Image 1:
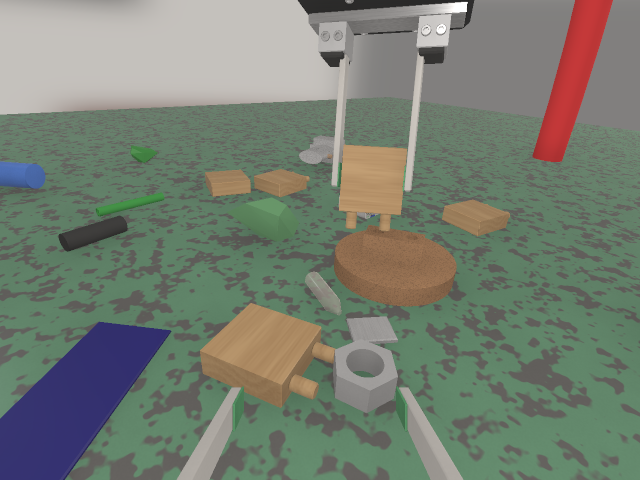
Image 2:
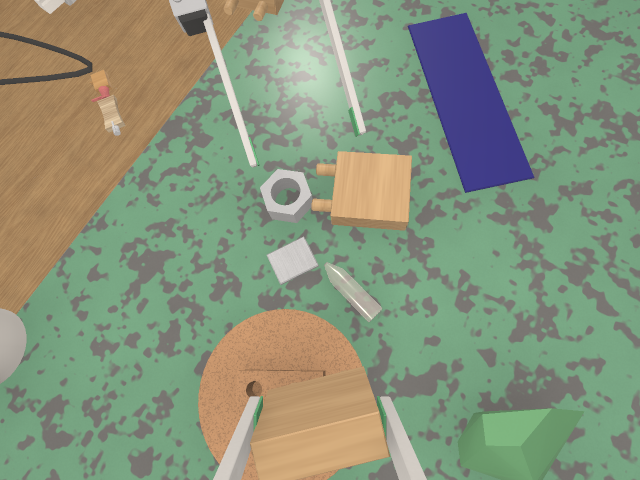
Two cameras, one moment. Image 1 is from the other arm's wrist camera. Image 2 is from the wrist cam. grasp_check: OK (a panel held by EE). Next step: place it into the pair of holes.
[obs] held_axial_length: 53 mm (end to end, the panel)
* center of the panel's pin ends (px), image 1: [367, 229]
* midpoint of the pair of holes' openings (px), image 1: [394, 234]
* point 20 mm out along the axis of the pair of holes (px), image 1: [399, 205]
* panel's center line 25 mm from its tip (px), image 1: [370, 191]
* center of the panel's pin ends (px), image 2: [320, 383]
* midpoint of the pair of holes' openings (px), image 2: [279, 390]
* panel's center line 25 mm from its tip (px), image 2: [320, 409]
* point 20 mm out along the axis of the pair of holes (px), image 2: [269, 393]
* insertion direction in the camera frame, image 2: [0.08, 0.30, 0.95]
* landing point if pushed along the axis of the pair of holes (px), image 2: [320, 383]
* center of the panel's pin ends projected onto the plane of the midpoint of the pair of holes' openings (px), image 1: [367, 231]
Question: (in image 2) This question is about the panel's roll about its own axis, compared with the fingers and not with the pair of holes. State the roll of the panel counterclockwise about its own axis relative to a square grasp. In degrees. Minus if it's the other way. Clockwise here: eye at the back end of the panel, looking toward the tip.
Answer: 14
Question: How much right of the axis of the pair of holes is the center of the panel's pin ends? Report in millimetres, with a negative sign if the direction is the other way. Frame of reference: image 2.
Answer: 17.9
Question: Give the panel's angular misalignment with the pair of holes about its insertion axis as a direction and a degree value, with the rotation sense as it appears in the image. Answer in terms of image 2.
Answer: anticlockwise 14 deg
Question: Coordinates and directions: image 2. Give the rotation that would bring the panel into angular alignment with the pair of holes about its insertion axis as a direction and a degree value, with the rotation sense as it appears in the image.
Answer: clockwise 14 deg
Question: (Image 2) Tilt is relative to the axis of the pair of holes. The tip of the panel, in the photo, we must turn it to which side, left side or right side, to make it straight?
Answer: right
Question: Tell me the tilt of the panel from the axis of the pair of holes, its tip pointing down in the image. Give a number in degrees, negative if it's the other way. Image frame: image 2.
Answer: -17
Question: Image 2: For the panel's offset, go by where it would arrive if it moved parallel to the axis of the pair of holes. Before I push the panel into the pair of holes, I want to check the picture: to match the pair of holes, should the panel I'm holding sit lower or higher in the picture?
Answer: lower
